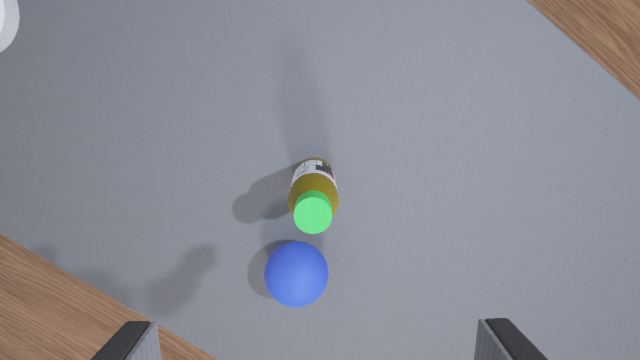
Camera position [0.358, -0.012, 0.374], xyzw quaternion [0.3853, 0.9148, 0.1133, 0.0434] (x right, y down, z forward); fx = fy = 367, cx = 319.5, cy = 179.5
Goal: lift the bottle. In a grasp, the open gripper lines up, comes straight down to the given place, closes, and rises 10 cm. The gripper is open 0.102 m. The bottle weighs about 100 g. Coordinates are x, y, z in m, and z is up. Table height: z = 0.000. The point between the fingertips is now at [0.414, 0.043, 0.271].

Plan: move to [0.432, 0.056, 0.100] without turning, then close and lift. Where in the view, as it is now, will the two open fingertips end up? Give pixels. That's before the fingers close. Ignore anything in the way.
[249, 220] and [377, 219]

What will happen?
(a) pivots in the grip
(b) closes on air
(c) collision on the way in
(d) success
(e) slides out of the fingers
d
